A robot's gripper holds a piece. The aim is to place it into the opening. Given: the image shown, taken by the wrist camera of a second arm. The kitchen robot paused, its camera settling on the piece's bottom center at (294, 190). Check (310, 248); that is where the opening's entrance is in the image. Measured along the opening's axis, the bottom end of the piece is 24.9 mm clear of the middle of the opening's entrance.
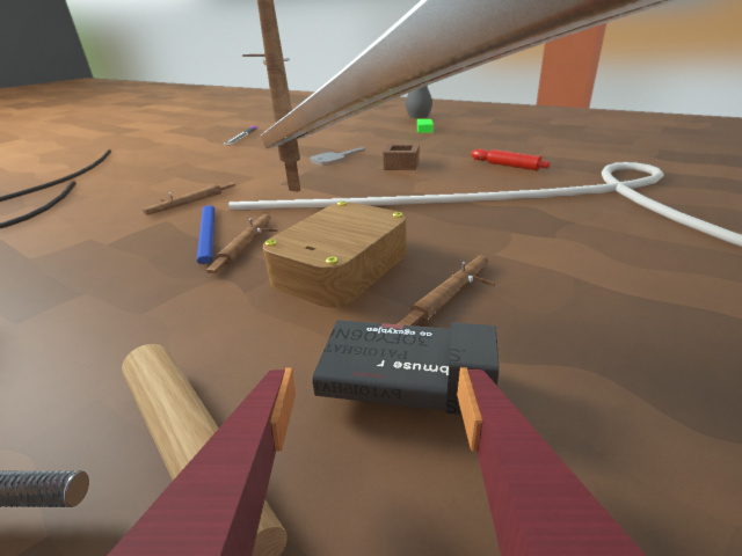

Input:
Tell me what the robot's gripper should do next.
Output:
Turn the piece 2.8° clockwise, as seen from its top. Move the piece 2.7 mm right and 1.9 mm towards the camera. Then slide it straight in.

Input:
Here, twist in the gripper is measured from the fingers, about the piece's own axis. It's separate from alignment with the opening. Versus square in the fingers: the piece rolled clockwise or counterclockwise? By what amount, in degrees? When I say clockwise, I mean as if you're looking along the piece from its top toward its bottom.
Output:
Hard to tell from this view: somewhere between 6.0° clockwise and 42.0° counterclockwise. I'd look again from closer, or from another side.
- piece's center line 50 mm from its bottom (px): (272, 46)
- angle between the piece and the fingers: 66.6°
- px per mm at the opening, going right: 2.4
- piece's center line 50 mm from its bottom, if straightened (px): (273, 46)
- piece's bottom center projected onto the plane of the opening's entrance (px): (303, 247)
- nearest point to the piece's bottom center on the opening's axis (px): (302, 191)
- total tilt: 0.6°
